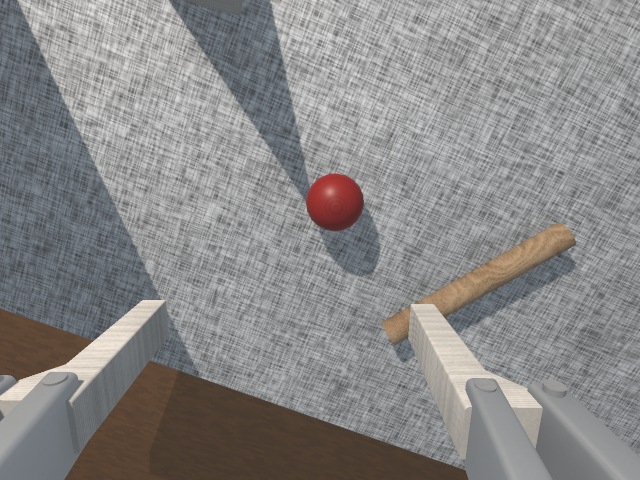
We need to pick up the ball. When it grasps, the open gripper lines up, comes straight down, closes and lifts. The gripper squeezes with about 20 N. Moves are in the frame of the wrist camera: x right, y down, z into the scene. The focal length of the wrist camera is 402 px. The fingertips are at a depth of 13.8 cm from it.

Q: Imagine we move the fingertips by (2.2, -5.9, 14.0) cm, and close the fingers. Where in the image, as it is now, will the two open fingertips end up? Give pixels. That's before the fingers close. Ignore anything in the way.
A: (275, 193) and (395, 195)

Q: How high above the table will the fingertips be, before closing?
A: 1.0 cm

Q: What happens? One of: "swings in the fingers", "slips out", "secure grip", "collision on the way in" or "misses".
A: secure grip

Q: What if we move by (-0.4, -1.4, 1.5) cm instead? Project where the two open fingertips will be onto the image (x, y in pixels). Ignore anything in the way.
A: (172, 273) and (390, 277)

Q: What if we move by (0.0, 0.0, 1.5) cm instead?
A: (182, 310) and (400, 313)

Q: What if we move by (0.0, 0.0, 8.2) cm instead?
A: (224, 289) and (376, 291)

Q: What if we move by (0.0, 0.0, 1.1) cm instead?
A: (178, 312) and (402, 316)
